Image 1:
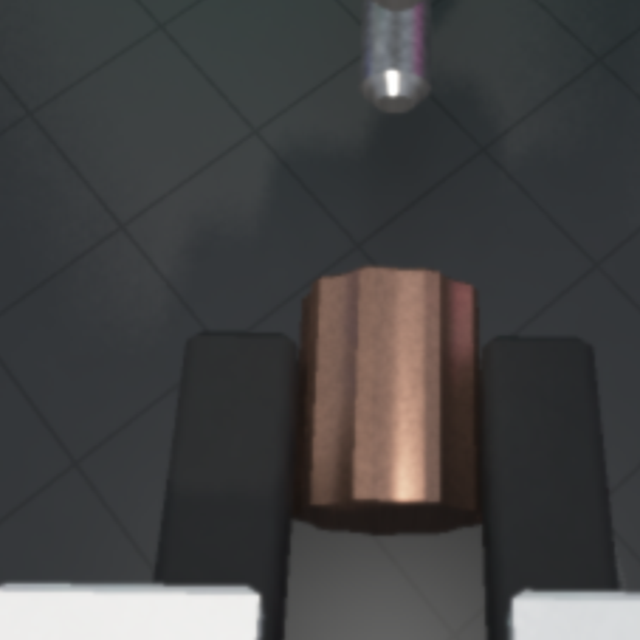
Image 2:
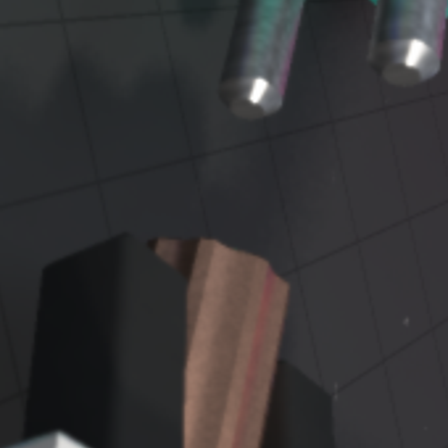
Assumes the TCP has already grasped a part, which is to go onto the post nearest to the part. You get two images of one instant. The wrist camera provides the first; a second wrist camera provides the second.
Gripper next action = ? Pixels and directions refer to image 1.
It's lined up and straight, so slide it straight on.
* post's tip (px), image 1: [394, 104]
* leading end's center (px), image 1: [391, 297]
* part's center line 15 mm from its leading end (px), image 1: [389, 454]
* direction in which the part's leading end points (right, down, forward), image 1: [0.01, -0.90, 0.44]
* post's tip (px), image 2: [247, 109]
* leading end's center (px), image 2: [208, 275]
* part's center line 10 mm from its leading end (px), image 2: [187, 366]
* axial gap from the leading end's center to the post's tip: 21 mm
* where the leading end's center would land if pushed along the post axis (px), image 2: [246, 109]
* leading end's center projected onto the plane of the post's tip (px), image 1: [394, 104]

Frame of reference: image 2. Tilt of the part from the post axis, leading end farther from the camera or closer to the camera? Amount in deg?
0.0 deg

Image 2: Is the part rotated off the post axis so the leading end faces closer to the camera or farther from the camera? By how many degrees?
0.0 deg
